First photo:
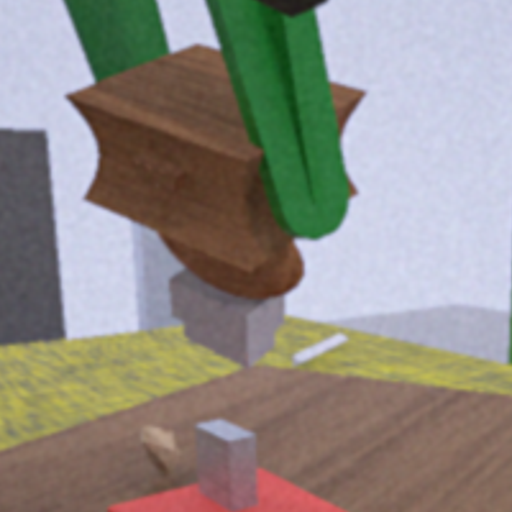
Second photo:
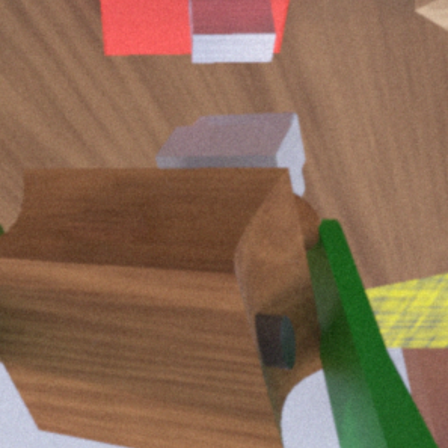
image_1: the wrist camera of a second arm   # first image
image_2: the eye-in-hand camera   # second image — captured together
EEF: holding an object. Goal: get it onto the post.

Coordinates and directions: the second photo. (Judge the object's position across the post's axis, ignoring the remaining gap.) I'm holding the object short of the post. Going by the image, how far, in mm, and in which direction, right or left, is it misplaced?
2.1 mm, right

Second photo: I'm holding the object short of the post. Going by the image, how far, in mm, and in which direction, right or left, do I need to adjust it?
2.1 mm, left

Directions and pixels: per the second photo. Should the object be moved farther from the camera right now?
No

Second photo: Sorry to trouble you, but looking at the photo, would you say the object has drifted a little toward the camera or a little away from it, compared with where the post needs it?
away

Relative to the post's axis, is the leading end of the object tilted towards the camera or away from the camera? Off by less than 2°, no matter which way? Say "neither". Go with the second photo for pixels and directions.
Away

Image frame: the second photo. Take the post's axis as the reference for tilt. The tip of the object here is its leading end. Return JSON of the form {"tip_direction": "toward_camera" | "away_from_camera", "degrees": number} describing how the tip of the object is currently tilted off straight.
{"tip_direction": "away_from_camera", "degrees": 19}

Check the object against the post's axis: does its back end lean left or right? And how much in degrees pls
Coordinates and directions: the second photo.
21° left

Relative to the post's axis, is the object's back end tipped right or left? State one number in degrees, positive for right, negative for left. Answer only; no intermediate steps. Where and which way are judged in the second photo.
-21

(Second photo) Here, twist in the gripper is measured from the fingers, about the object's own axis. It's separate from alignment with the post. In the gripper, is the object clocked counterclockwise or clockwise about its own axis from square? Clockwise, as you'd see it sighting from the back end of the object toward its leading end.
Counterclockwise

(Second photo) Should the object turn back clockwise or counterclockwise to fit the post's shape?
clockwise

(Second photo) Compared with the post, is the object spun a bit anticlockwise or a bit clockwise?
anticlockwise

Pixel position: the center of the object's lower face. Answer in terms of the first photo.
[229, 341]

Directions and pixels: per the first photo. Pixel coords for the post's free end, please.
[224, 429]

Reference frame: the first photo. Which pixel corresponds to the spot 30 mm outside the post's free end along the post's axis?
[220, 336]

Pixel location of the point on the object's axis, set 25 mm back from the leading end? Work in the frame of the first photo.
[226, 275]

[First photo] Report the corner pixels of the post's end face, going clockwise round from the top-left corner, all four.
[194, 424], [221, 419], [255, 435], [228, 441]

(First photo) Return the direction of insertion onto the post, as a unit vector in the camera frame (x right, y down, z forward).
[0.02, 0.97, 0.23]

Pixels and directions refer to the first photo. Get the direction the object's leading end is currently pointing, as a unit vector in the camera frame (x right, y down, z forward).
[-0.02, 0.75, 0.66]

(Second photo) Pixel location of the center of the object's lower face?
[251, 138]

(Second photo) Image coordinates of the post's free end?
[233, 48]

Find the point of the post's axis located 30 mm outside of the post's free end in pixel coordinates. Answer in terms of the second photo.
[242, 134]

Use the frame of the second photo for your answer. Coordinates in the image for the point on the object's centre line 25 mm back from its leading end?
[217, 196]

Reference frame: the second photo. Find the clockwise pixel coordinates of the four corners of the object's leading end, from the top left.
[197, 115], [296, 111], [306, 162], [210, 162]

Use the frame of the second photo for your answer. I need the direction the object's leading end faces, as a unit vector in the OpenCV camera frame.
[0.39, -0.62, 0.68]

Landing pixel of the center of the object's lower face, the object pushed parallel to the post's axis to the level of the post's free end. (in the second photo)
[242, 61]

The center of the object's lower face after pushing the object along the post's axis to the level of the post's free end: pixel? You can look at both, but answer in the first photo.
[232, 424]

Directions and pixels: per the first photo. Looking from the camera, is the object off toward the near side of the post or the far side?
Far side

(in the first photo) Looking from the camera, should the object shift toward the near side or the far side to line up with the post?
Near side
